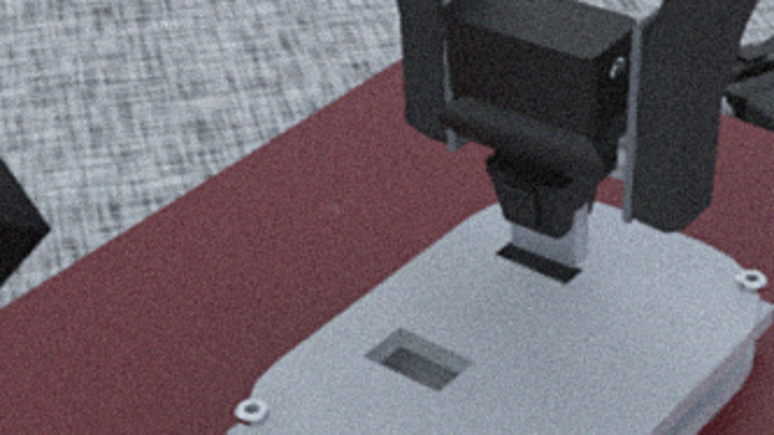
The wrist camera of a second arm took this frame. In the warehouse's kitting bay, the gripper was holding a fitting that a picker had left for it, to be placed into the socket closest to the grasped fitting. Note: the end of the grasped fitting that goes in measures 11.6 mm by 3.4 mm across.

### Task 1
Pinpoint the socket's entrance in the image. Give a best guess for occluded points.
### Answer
[538, 261]
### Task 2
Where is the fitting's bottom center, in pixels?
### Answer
[550, 251]
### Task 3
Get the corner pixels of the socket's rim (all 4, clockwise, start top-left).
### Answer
[493, 254], [512, 239], [584, 269], [565, 285]
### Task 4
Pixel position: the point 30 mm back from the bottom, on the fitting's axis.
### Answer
[540, 66]
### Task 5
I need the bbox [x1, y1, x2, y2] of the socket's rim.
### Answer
[493, 239, 584, 285]
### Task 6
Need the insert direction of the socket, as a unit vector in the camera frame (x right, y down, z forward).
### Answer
[-0.03, 0.70, 0.72]
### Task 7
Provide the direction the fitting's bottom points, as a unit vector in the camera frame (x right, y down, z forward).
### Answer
[0.04, 0.67, 0.74]
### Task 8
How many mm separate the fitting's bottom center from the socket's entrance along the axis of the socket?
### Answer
2.0 mm
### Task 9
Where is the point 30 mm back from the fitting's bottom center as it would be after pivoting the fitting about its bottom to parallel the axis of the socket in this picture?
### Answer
[557, 62]
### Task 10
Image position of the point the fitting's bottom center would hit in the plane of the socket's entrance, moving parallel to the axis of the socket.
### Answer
[549, 262]
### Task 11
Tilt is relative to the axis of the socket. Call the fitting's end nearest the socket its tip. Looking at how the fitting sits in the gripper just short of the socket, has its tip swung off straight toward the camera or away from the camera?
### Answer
Its tip has swung 2° away from the camera.
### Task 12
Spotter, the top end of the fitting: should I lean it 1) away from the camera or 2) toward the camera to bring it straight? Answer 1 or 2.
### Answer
1
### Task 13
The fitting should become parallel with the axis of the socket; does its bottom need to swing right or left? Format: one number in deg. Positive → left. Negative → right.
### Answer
4
